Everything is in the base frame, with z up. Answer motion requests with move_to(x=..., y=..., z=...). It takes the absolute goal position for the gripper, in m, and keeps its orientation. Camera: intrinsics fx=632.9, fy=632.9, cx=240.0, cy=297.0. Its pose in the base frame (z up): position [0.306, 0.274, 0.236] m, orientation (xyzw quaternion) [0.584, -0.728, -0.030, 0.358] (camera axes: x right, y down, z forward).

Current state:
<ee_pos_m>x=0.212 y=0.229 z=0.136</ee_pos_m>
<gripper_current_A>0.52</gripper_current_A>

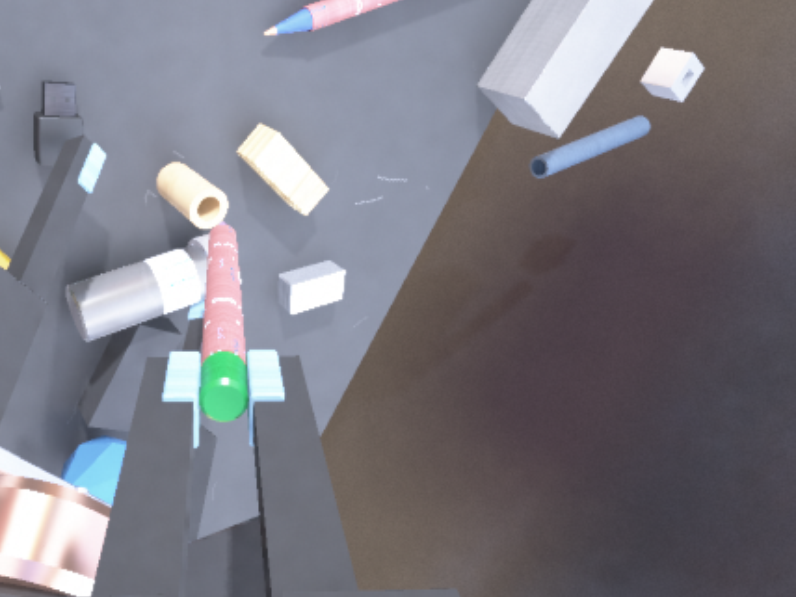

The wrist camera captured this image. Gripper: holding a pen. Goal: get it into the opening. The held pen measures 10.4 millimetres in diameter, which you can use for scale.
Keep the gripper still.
move_to(x=0.212, y=0.229, z=0.136)
